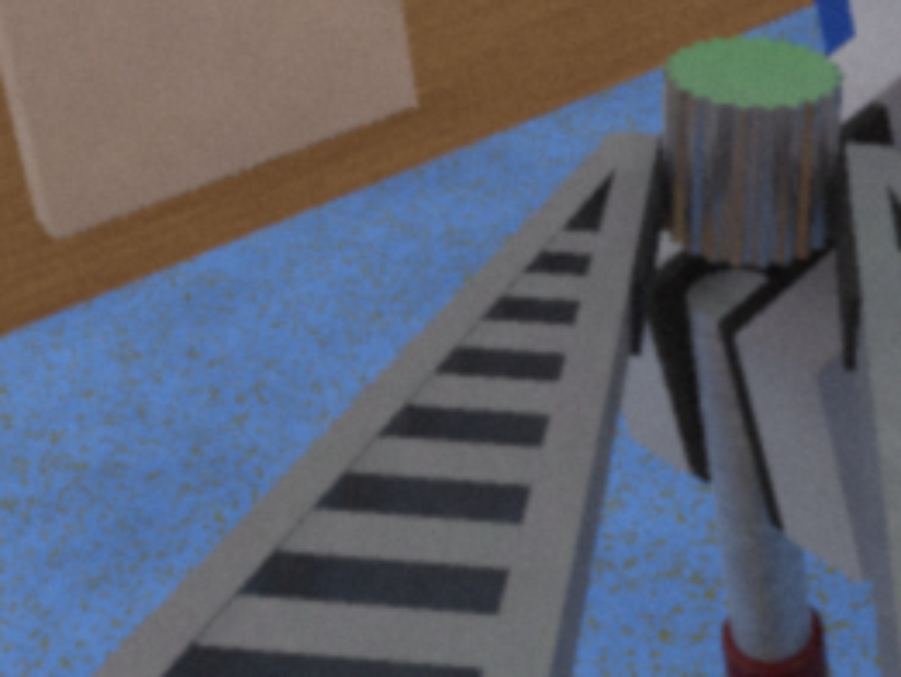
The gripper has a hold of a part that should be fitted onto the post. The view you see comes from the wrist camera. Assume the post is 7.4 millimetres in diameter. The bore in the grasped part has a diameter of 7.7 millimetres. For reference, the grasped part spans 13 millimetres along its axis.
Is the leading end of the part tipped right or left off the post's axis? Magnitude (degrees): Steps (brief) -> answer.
Leading end at (746, 220)
10 mm back along its center line: (751, 109)
If it were straight, that would be at (733, 109)
The difference has a component of 18.0 px right
At about 12.34 px/mm, that's 18.0 / 12.34 = 1.5 mm
Its back end leans asin(1.5 / 10) = 9° that way, so its leading end points left
Final answer: 9° left

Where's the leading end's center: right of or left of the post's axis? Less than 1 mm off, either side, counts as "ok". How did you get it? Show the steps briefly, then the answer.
Leading end at (746, 220), post at (730, 293)
Gap along the axis ≈ 6.8 mm
Pushed straight on, it lands at (754, 292)
Its miss has a component of 24.5 px right
Scale that way ≈ 11.83 px/mm
Offset = 24.5 / 11.83 = 2.1 mm
Final answer: Right

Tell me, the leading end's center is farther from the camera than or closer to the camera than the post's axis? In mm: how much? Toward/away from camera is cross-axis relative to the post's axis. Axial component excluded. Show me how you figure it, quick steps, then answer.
Leading end at (746, 220), post at (730, 293)
Gap along the axis ≈ 6.8 mm
Pushed straight on, it lands at (754, 292)
Its miss has a component of 1.5 px closer to the camera
Scale that way ≈ 6.56 px/mm
Offset = 1.5 / 6.56 = 0.2 mm
Final answer: 0.2 mm closer
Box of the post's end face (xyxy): [687, 269, 773, 318]
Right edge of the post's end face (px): (773, 288)
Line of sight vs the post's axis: 58°
